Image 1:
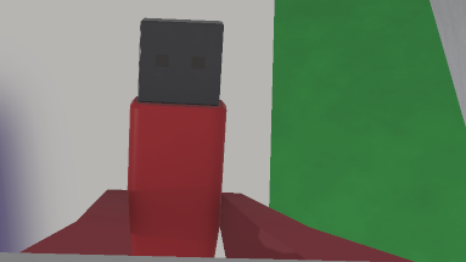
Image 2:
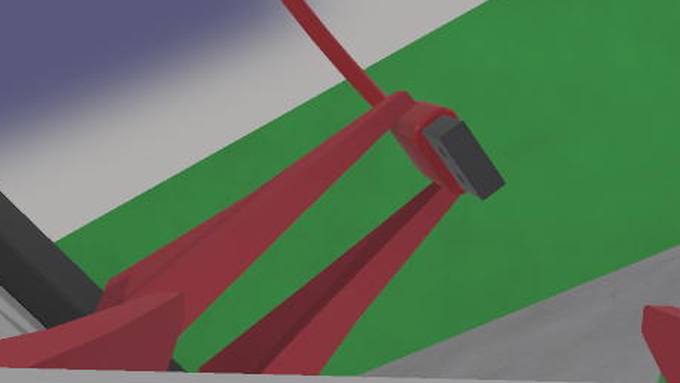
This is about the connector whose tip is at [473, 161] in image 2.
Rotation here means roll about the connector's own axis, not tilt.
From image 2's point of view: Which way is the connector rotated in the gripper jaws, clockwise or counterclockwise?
Clockwise
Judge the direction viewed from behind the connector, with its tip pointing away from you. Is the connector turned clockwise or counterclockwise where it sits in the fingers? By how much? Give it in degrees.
5° counterclockwise
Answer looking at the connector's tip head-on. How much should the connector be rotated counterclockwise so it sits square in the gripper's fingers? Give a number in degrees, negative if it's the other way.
5
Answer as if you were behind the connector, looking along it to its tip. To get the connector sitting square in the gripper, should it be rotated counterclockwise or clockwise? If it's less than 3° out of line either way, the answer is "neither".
Clockwise
